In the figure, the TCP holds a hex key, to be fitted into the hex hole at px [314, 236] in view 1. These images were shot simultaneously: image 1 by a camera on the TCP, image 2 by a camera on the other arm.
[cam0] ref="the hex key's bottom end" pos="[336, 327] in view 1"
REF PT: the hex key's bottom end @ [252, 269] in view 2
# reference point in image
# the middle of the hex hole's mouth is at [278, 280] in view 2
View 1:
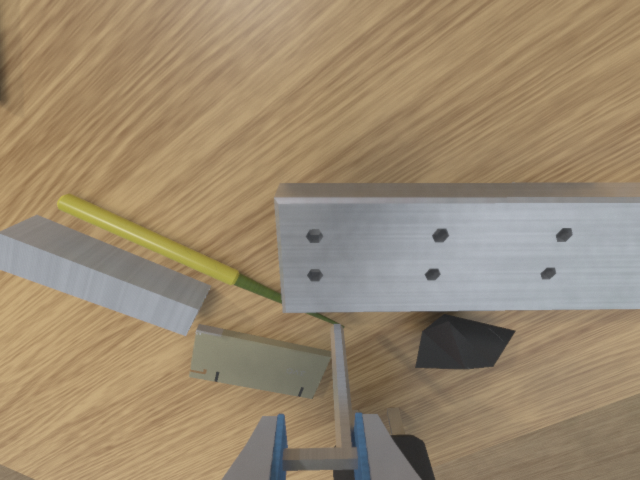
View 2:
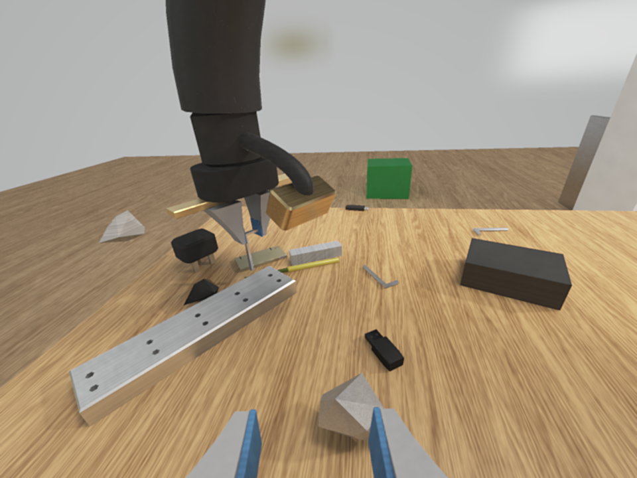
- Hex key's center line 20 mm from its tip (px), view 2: [248, 254]
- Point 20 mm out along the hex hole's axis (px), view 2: [276, 264]
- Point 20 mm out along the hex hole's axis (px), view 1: [313, 270]
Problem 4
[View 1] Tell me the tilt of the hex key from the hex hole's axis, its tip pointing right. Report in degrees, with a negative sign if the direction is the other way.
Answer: 0
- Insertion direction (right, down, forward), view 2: [0.05, 0.87, 0.48]
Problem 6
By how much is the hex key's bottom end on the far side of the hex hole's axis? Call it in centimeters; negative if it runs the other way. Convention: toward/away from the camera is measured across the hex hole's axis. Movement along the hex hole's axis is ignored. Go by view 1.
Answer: 3.79
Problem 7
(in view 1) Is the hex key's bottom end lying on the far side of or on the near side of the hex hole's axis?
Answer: Far side
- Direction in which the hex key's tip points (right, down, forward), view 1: [-0.02, -0.45, 0.89]
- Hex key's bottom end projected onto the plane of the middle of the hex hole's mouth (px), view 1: [336, 325]
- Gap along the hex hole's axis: 0.13 cm
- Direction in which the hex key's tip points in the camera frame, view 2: [0.05, 0.87, 0.48]
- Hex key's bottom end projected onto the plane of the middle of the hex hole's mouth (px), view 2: [252, 270]
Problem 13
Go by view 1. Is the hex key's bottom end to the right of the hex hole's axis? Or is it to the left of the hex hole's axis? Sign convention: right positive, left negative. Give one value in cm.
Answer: 0.64
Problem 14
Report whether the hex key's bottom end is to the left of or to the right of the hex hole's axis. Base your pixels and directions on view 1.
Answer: Right
